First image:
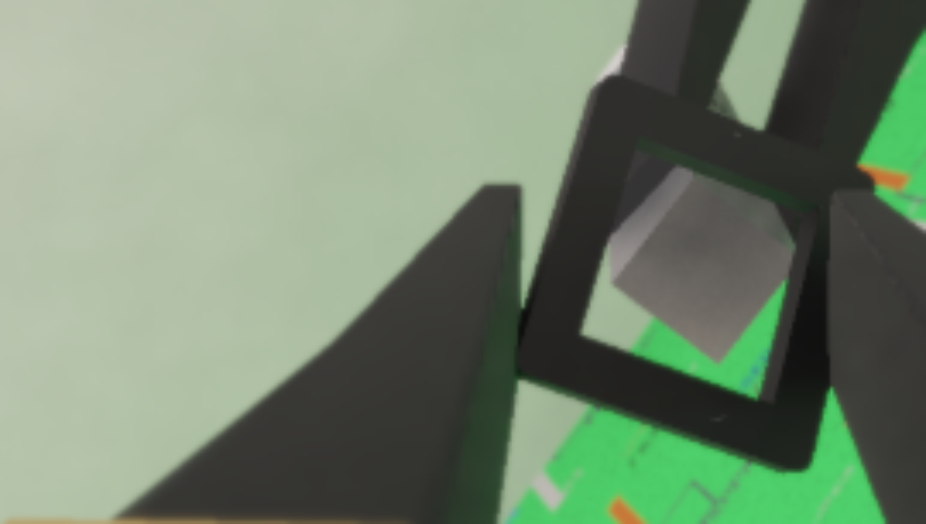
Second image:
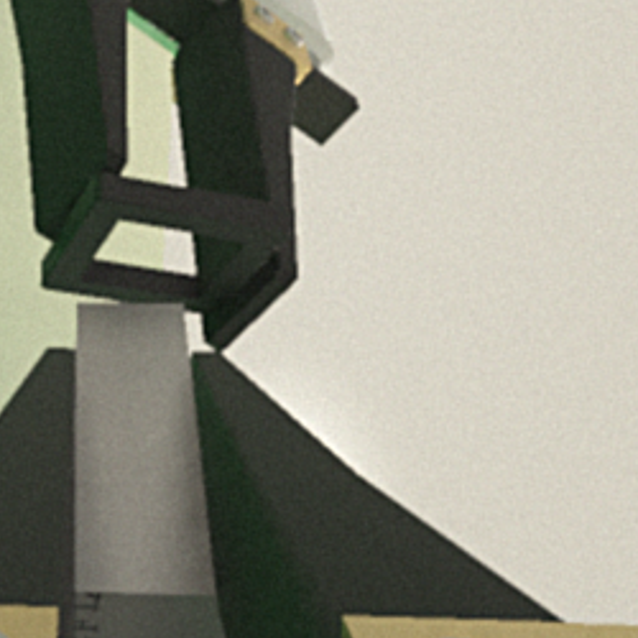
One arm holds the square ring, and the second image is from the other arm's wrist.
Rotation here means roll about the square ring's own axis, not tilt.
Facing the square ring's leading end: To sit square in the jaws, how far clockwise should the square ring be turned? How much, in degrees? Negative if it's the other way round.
16
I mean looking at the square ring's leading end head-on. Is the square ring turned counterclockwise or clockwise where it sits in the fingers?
Counterclockwise
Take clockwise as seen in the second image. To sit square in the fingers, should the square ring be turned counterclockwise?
No
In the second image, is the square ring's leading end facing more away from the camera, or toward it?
Toward
